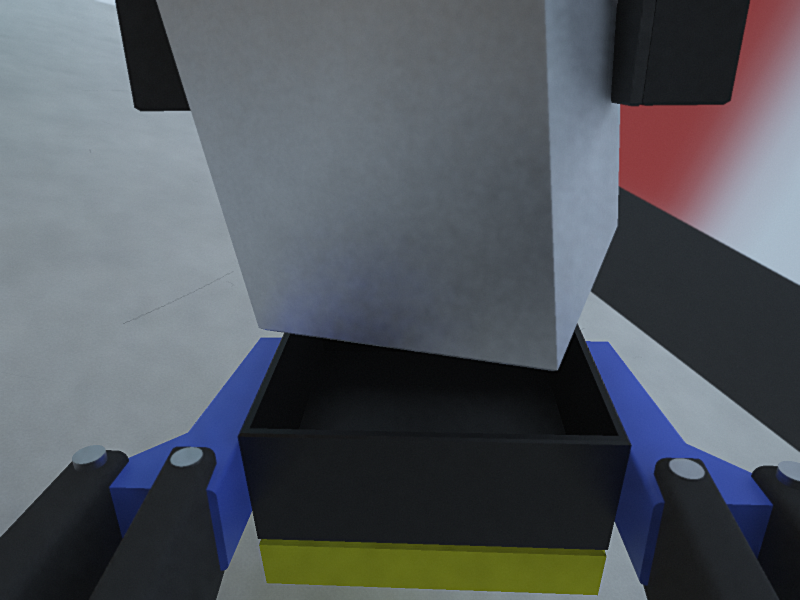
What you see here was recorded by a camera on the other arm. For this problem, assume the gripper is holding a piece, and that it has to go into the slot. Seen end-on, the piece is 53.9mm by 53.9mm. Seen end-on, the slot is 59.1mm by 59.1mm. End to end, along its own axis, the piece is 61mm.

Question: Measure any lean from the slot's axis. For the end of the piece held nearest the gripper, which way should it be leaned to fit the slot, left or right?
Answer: right

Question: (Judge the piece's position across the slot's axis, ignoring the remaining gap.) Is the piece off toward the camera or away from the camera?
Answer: away from the camera

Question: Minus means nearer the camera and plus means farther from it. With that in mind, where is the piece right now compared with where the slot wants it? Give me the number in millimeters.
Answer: +1.3 mm

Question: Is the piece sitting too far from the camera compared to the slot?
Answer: Yes

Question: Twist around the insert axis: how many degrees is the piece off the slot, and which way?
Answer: 23.8°, clockwise

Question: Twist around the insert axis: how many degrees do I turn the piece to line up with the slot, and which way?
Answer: 23.8°, counterclockwise

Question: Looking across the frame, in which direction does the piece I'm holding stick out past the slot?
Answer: To the right.

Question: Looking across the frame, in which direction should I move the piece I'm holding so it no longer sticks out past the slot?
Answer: To the left.

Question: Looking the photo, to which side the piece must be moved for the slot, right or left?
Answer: Left

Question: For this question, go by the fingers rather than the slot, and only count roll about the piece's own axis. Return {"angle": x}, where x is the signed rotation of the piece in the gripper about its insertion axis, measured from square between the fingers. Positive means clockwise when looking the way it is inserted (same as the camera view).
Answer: {"angle": 23.8}

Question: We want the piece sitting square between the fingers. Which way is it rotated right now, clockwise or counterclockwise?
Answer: Right now it's rotated clockwise, by 23.8°.
